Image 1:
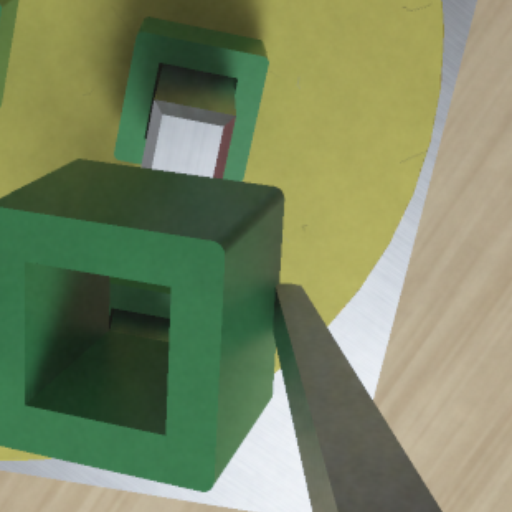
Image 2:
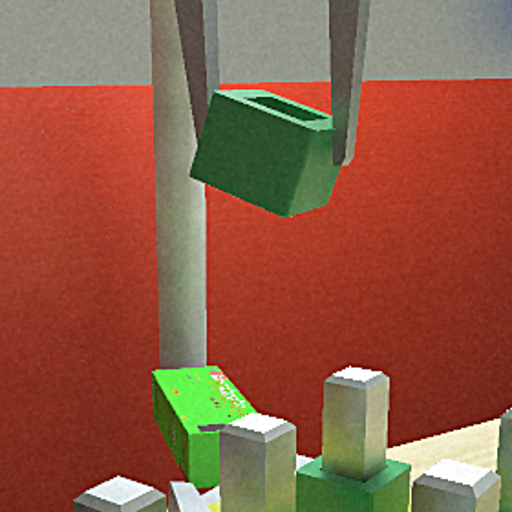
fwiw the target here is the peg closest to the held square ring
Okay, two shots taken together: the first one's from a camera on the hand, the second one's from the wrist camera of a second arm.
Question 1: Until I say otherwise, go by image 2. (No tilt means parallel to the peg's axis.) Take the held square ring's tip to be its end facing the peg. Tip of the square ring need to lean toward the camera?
Yes
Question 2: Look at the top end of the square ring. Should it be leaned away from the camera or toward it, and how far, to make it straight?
Away from the camera, 9.2 degrees
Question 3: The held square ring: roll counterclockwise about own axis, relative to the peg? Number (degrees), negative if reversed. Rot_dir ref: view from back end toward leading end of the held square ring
9.2
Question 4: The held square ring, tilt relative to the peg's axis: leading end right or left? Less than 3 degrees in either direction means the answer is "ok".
Left
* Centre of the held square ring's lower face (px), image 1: [171, 279]
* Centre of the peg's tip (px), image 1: [187, 150]
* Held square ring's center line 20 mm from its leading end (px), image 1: [102, 341]
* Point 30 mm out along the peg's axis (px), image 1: [182, 200]
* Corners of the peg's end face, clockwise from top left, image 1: [162, 114], [223, 126], [211, 184], [150, 173]
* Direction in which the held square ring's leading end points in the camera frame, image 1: [0.30, -0.20, 0.93]
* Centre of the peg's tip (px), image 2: [258, 422]
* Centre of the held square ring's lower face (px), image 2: [259, 190]
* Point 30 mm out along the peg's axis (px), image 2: [258, 317]
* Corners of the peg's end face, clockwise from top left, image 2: [229, 423], [252, 412], [286, 420], [263, 432]
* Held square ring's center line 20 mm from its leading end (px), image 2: [284, 115]
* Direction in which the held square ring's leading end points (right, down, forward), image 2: [-0.26, 0.86, 0.43]
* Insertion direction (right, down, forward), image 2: [0.03, 0.96, 0.26]
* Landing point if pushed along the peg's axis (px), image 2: [258, 423]
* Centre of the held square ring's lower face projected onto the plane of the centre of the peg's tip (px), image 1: [185, 147]
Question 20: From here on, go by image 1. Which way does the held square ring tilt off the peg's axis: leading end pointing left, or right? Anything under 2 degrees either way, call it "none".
Right
